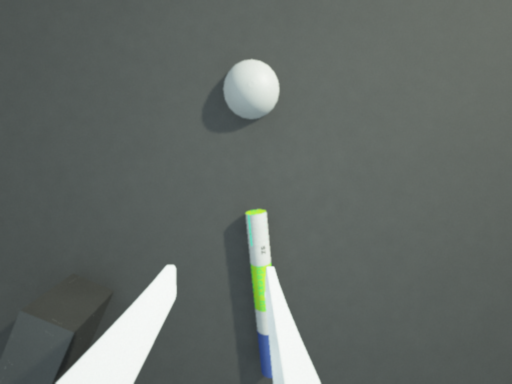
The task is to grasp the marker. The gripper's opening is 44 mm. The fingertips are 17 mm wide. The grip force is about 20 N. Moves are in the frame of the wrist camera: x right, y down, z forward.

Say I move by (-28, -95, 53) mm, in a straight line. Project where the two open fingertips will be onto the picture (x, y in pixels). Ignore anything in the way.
(158, 116) and (222, 117)

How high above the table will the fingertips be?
19 mm

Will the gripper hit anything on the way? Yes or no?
No

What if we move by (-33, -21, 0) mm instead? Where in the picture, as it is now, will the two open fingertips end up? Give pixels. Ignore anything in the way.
(108, 237) and (199, 238)

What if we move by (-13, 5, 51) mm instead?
(179, 263) and (244, 264)

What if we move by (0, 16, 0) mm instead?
(175, 313) and (265, 314)

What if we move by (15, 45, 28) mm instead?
(215, 341) and (289, 341)
